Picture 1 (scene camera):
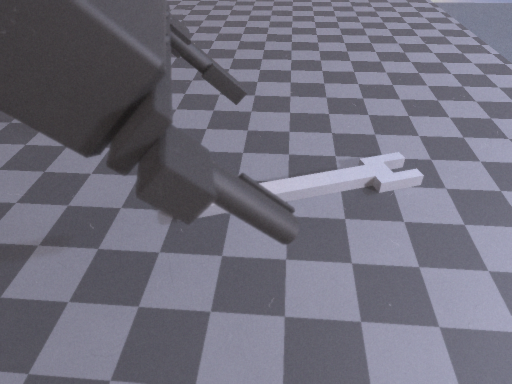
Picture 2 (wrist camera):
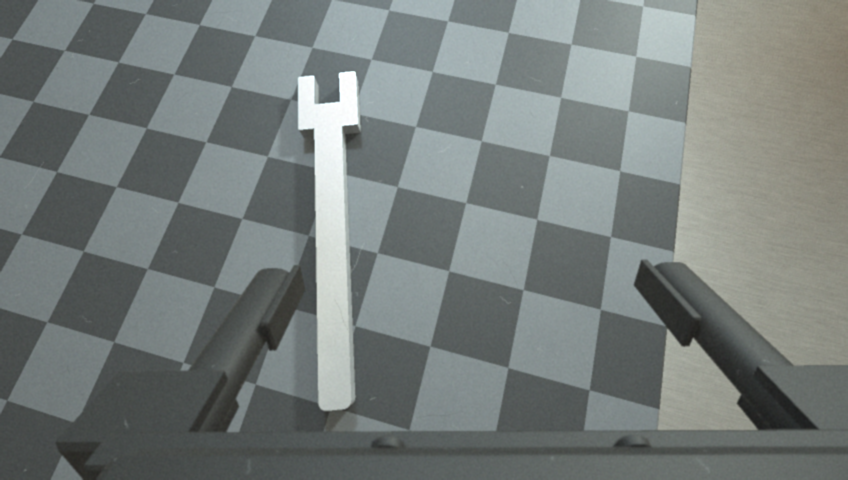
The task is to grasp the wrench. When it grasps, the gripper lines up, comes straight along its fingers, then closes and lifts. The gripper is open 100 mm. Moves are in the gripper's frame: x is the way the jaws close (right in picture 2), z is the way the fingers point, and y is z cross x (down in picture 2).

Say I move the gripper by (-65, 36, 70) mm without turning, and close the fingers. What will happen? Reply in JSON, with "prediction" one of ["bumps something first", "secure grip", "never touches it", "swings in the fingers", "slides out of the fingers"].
{"prediction": "secure grip"}

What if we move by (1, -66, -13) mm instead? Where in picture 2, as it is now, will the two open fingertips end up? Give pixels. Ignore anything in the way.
(221, 26) and (767, 8)

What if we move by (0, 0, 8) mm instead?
(310, 262) and (623, 257)

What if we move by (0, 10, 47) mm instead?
(339, 232) and (576, 227)

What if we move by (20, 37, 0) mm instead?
(378, 361) and (668, 359)
